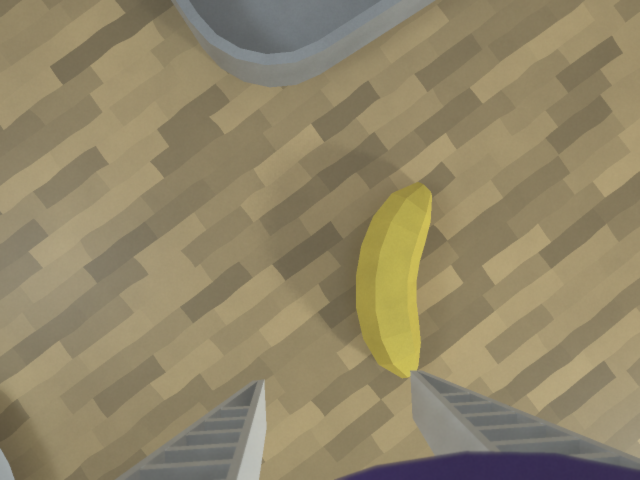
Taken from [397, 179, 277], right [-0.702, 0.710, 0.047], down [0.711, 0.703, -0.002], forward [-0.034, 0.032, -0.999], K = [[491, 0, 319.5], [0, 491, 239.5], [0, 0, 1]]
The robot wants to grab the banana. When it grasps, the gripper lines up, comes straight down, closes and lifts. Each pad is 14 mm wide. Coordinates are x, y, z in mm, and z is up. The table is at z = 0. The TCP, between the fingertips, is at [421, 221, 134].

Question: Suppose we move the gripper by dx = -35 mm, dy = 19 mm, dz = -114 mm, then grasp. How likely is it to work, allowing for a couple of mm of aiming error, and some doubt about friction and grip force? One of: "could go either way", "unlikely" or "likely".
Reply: could go either way
